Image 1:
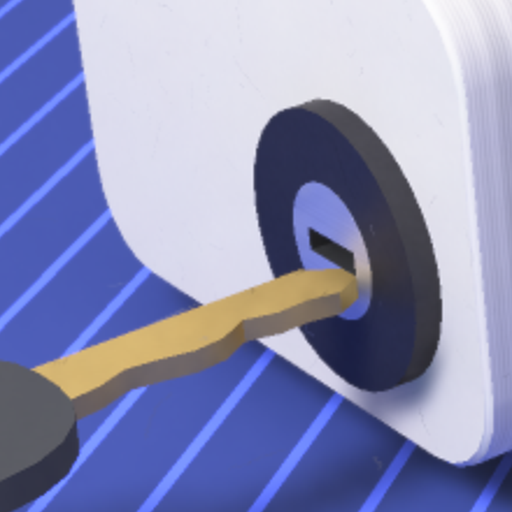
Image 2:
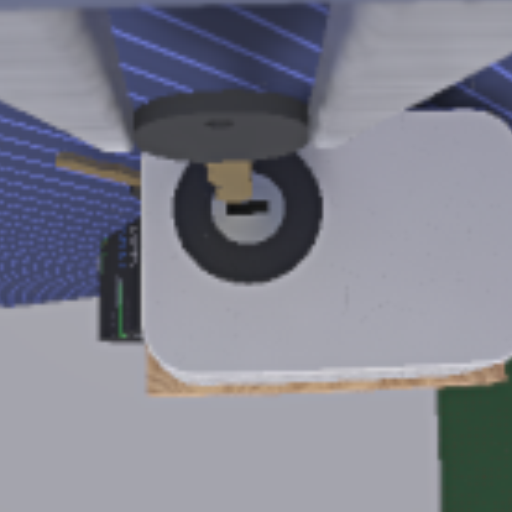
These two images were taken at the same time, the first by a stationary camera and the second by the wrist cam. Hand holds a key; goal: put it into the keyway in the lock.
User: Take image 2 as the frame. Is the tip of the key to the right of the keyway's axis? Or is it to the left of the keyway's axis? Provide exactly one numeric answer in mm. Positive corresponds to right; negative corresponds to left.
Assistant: -3

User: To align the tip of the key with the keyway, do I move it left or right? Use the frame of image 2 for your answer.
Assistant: Right

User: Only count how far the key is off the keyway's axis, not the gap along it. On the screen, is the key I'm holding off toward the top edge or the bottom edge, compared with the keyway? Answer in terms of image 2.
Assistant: top

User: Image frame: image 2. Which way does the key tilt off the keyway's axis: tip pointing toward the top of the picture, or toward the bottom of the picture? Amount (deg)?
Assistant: 0°

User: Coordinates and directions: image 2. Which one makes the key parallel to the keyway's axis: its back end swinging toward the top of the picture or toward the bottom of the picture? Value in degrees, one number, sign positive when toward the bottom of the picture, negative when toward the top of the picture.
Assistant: 0
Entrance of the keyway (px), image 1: (332, 251)
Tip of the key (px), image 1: (350, 283)
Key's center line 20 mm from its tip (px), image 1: (168, 352)
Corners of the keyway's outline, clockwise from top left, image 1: (308, 225), (354, 252), (356, 277), (311, 249)
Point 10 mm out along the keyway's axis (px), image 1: (241, 282)
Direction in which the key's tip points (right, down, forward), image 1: [0.74, -0.31, 0.60]
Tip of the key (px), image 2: (231, 196)
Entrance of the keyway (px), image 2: (247, 207)
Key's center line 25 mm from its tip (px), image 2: (226, 163)
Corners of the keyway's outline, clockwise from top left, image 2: (226, 201), (269, 200), (269, 213), (226, 214)
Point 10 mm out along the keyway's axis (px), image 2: (248, 196)
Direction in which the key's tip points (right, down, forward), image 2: [0.05, 0.30, 0.95]
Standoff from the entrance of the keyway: 0 mm
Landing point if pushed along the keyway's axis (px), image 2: (231, 196)
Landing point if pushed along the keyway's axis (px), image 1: (352, 282)
